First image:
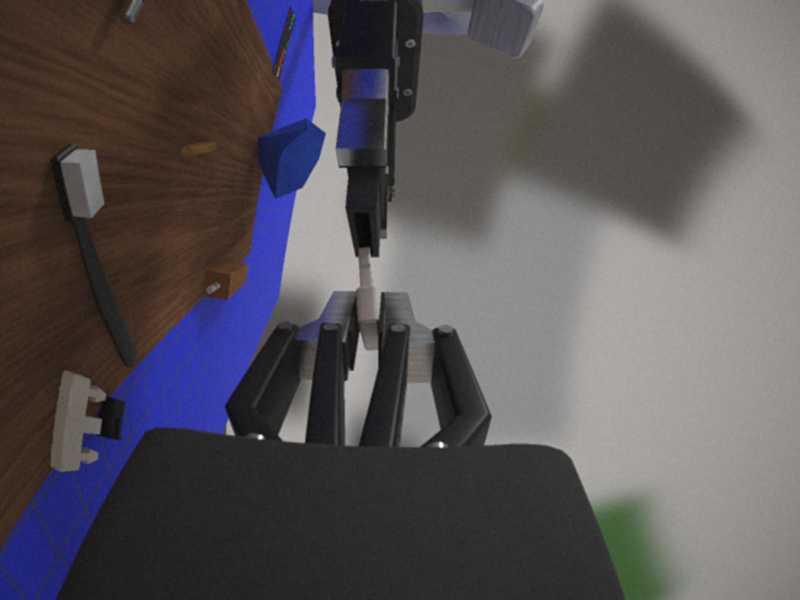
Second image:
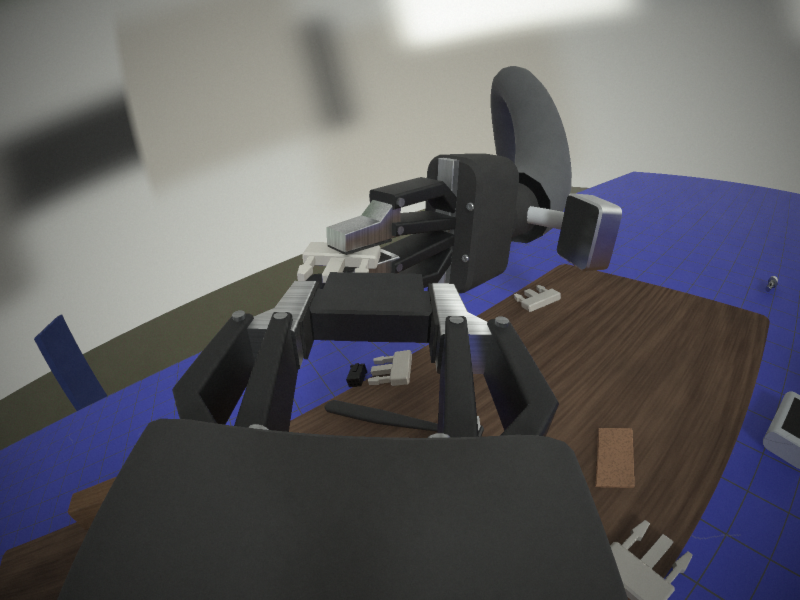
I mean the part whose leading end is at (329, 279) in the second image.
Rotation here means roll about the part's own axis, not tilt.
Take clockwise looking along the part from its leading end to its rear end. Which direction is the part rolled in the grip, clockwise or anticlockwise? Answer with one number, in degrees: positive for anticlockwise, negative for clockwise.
0
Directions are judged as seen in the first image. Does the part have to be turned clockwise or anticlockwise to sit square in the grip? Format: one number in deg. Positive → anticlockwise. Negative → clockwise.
0
